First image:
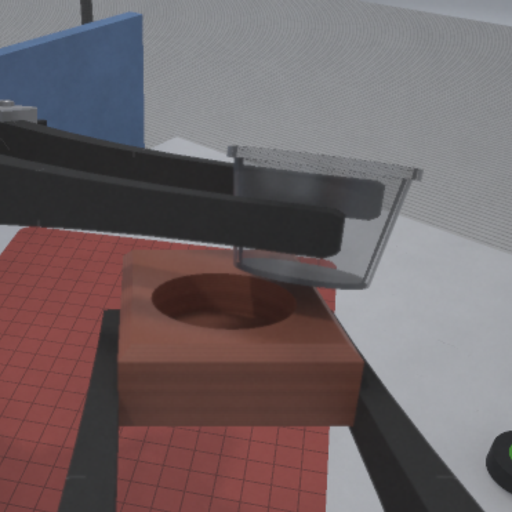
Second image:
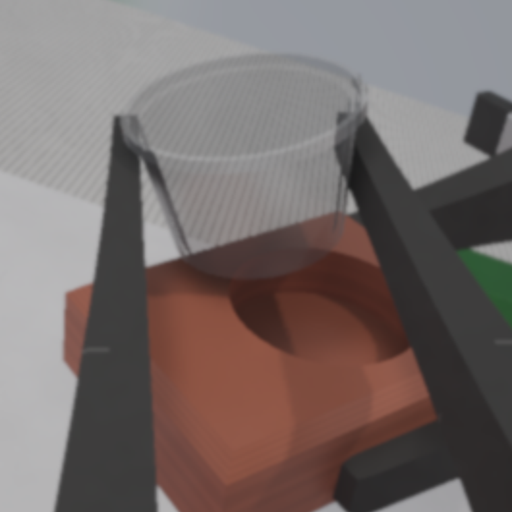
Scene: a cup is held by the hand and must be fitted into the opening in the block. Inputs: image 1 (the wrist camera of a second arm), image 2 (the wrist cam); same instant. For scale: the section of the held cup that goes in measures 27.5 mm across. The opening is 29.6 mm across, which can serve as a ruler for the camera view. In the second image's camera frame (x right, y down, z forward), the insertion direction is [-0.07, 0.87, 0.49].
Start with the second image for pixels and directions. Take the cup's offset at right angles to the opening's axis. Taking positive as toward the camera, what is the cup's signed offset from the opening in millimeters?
-10 mm

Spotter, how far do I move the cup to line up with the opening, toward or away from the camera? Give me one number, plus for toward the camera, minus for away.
+10 mm

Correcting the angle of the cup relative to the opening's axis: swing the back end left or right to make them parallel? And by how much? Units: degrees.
right, 13 degrees

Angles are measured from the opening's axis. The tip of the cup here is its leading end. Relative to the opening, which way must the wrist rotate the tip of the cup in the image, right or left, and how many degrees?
Left, 13 degrees

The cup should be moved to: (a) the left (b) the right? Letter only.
b
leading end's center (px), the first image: [300, 274]
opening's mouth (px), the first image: [223, 298]
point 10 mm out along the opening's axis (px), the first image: [226, 252]
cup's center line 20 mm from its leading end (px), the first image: [319, 174]
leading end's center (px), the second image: [257, 228]
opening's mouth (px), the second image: [324, 301]
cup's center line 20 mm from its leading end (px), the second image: [243, 119]
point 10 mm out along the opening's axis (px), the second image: [335, 247]
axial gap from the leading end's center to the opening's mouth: 5 mm
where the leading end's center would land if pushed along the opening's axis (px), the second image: [254, 252]
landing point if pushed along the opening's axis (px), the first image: [297, 295]

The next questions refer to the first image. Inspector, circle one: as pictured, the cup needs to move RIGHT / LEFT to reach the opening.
Left

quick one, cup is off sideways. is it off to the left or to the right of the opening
to the right

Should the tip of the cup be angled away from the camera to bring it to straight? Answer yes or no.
yes

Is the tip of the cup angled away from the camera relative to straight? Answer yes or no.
no
